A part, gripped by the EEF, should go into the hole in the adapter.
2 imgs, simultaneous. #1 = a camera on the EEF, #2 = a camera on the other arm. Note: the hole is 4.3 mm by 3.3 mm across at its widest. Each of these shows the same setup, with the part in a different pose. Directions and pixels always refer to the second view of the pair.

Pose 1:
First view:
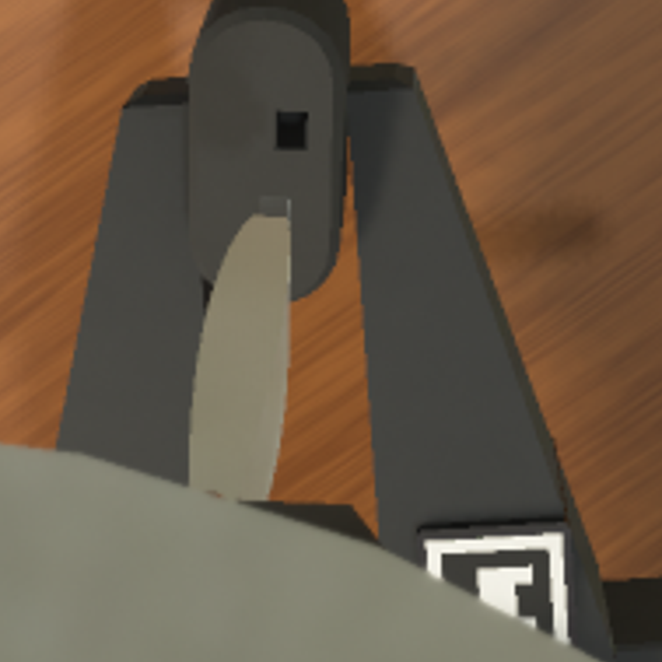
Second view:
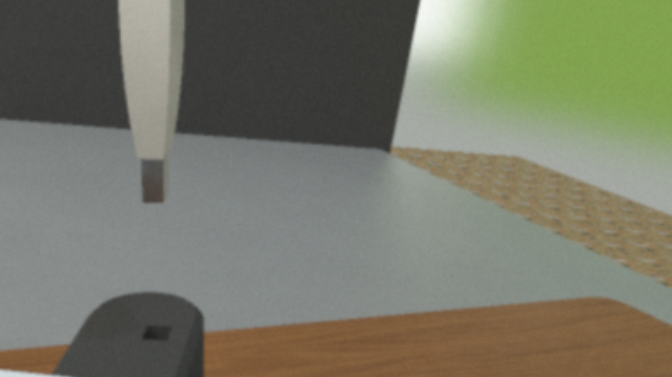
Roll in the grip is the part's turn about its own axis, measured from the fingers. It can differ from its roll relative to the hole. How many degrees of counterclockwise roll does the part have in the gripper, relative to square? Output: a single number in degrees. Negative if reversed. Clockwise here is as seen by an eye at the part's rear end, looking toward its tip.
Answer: 0
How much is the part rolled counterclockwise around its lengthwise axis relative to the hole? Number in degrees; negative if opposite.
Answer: 0
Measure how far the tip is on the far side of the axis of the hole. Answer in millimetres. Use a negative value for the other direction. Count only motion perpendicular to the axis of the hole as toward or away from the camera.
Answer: 0.0
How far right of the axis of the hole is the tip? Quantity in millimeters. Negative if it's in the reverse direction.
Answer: 0.0
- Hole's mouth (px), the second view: (157, 331)
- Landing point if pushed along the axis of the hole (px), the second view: (157, 331)

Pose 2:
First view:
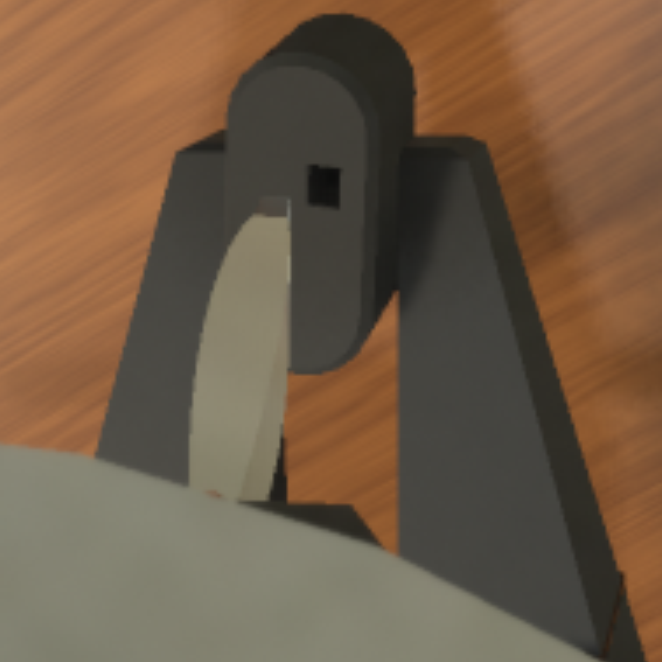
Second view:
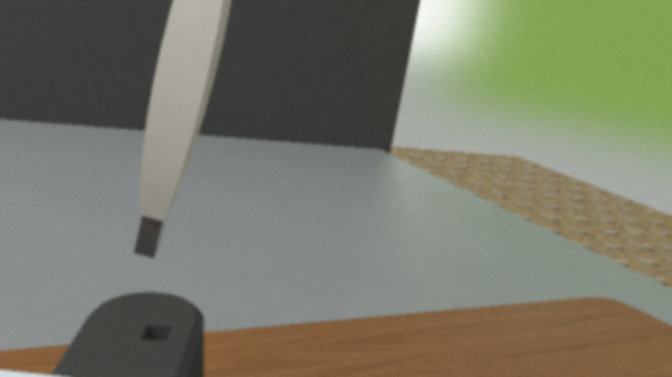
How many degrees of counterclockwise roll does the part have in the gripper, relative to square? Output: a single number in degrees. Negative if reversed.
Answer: 0
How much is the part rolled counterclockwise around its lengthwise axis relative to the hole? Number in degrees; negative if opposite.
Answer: 0
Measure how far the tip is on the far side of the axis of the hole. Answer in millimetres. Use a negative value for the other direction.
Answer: 1.6
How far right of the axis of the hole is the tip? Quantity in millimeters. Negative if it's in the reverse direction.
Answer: -1.2
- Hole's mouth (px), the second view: (157, 331)
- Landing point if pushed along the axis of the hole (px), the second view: (147, 326)
